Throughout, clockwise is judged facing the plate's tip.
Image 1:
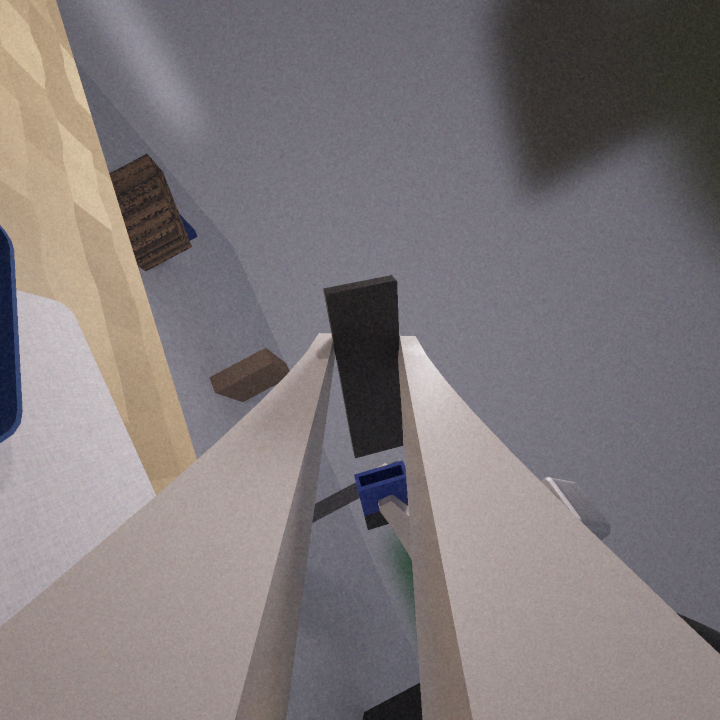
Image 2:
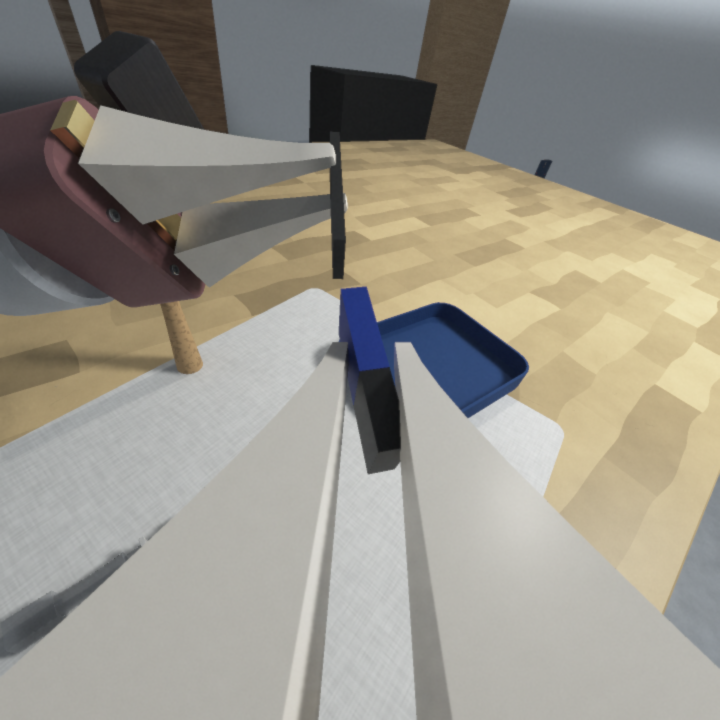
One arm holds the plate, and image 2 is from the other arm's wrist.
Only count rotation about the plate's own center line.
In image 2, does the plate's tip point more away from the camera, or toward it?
Toward
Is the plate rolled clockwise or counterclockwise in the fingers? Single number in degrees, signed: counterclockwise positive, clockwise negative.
-16
